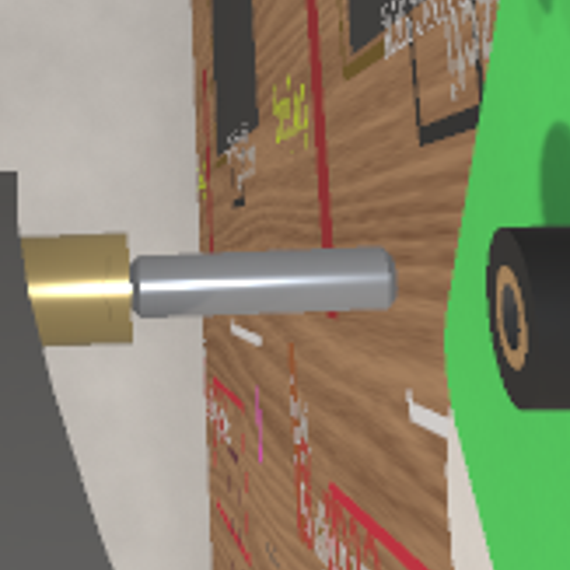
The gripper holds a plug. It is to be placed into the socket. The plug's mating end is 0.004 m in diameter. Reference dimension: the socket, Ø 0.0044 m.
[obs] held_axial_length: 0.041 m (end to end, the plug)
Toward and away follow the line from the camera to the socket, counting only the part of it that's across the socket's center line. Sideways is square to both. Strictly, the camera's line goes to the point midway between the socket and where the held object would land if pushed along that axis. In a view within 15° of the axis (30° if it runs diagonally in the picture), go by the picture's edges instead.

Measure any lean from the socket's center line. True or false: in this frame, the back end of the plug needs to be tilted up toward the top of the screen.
True
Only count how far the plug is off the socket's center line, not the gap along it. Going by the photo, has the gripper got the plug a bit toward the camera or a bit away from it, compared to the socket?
A bit toward the camera, 1.8 mm.
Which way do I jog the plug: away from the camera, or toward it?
away
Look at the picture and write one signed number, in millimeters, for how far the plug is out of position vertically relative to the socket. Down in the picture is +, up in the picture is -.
-2.6 mm
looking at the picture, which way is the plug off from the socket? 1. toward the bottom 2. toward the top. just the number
2
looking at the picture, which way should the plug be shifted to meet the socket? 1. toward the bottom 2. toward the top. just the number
1
